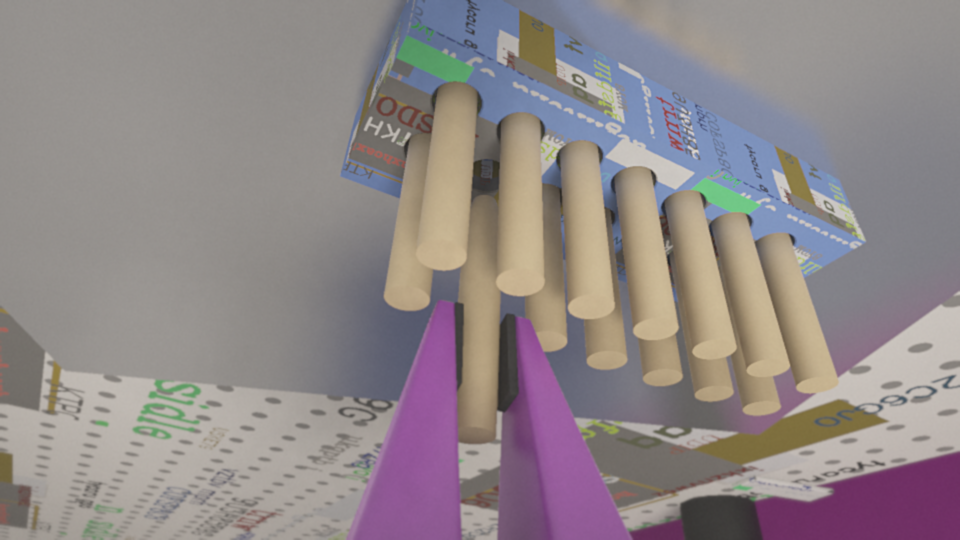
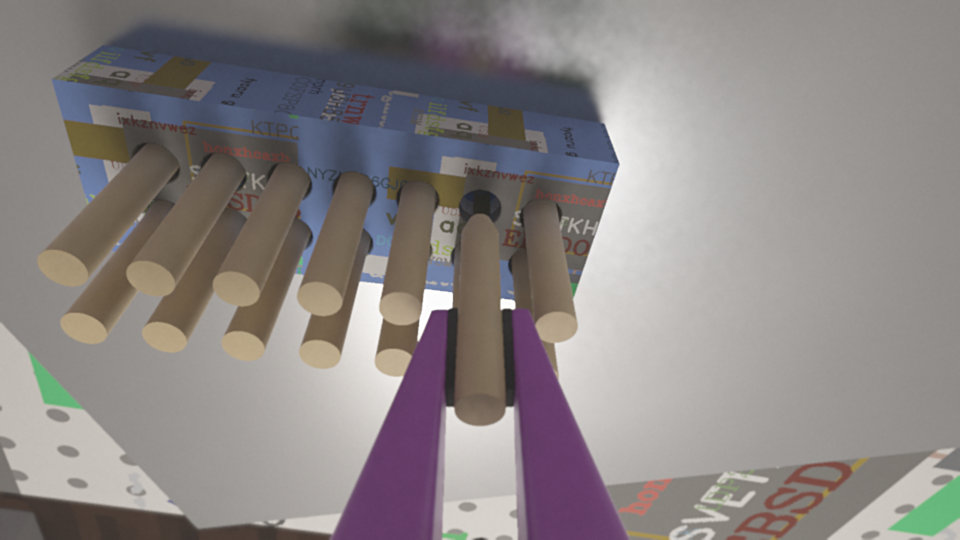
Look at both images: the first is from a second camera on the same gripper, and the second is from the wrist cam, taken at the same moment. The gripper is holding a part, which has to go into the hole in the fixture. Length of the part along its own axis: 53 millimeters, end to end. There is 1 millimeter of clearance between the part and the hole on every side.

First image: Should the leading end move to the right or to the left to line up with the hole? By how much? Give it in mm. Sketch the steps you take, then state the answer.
Leading end at (484, 203), hole at (486, 176)
Gap along the axis ≈ 7.4 mm
Pushed straight in, it lands at (485, 178)
Its miss has a component of 1.1 px to the left
Scale that way ≈ 4.43 px/mm
Offset = 1.1 / 4.43 = 0.2 mm
Answer: Right, 0.2 mm

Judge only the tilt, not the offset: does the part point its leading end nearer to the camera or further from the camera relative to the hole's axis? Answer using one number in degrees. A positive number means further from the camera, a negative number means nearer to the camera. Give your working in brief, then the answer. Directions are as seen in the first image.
Leading end at (484, 203)
50 mm back along its center line: (472, 421)
If it were straight, that would be at (473, 421)
The difference has a component of 0.0 px further from the camera
At about 2.26 px/mm, that's 0.0 / 2.26 = 0.0 mm
Its tail end leans asin(0.0 / 50) = 0° that way
Answer: 0

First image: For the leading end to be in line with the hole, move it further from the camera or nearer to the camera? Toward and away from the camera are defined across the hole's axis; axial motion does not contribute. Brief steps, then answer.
The first image: leading end at (484, 203), hole at (486, 176)
The second image: leading end at (480, 223), hole at (479, 208)
Let g be the gap along the axis, d the offset away from the first image's camera, and s the offset to the right in the first image
s ≈ -0.3 mm
In the first image it looks 5.7 mm out along the axis: 0.71 g + 0.71 d = 5.7
In the second image it looks 3.3 mm out along the axis: 0.54 g - 0.81 d + 0.25 s = 3.3
Solving: g = 7.3 mm, d = 0.7 mm
Answer: Nearer
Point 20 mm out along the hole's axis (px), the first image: (483, 246)
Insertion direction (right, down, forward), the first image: [0.04, -0.81, 0.59]
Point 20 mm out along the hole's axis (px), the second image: (479, 260)
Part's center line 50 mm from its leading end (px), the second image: (480, 397)
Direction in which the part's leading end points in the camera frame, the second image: [0.00, -0.62, 0.78]
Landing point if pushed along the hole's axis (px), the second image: (480, 205)

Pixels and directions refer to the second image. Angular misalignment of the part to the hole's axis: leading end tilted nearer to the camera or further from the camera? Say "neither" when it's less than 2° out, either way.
neither

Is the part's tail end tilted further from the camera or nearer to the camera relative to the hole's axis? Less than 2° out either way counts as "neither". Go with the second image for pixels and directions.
neither
